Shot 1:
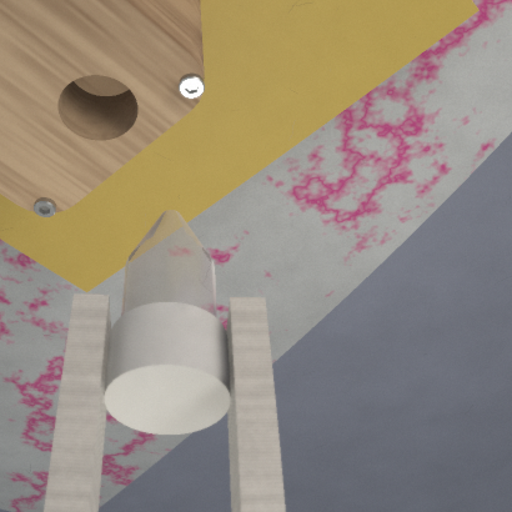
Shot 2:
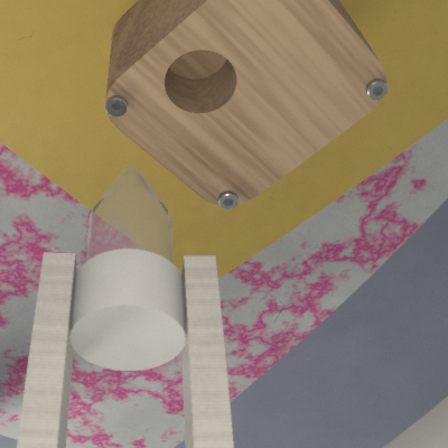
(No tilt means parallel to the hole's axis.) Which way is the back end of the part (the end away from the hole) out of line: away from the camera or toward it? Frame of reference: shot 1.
Toward it
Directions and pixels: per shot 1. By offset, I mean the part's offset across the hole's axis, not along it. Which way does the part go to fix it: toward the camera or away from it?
Away from the camera, 3.1 mm.
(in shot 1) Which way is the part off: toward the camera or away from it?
Toward the camera, 3.1 mm.
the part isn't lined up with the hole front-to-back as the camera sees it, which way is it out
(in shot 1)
forward, toward the camera
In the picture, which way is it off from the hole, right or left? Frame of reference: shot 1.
right
